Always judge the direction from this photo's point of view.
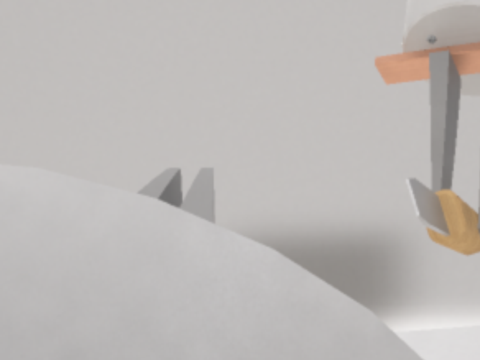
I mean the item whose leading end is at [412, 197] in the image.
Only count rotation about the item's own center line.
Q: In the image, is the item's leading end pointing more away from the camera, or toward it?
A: toward

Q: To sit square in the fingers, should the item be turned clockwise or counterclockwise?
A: clockwise
